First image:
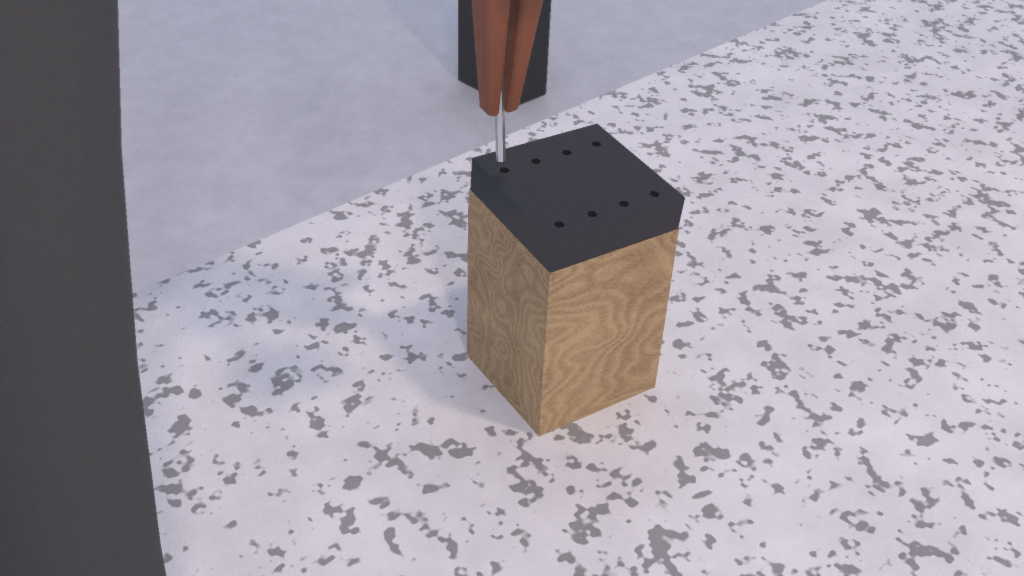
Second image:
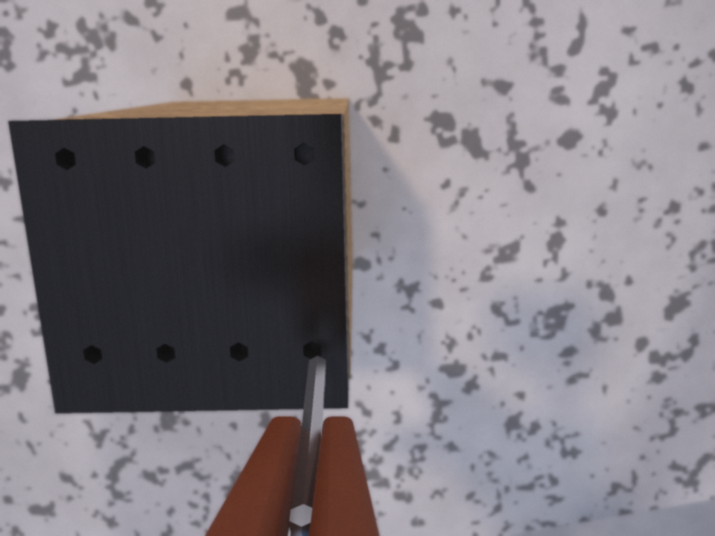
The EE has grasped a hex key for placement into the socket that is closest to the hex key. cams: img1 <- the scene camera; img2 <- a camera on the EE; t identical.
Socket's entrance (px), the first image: (504, 170)
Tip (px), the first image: (500, 160)
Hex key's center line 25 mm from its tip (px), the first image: (499, 114)
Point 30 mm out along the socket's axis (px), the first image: (508, 119)
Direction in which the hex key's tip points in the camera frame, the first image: [0.01, 0.83, 0.55]
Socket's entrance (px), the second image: (312, 350)
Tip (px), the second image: (317, 363)
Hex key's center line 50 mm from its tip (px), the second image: (303, 519)
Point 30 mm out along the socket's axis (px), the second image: (301, 404)
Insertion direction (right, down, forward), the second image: [0.00, -0.24, 0.97]
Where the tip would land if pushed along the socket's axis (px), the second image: (319, 355)
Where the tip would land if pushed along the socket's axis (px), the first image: (500, 169)

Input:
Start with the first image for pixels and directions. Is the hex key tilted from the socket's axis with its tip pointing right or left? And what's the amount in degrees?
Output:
Right, 5 degrees

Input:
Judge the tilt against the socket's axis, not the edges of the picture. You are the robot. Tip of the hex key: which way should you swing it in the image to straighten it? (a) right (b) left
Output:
b

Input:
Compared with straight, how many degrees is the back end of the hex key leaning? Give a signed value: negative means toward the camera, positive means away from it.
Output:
+7°

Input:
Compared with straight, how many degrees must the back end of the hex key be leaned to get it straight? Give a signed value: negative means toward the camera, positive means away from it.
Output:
-7°
